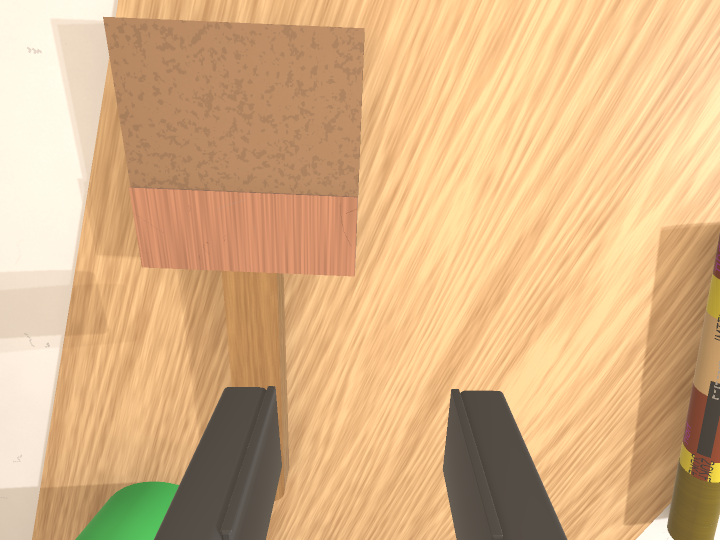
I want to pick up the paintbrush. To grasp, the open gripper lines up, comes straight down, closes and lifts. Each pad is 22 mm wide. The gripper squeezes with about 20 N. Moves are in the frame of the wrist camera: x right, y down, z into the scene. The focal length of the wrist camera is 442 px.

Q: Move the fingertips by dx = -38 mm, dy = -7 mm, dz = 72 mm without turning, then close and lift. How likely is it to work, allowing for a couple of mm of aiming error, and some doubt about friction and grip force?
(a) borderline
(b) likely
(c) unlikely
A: b
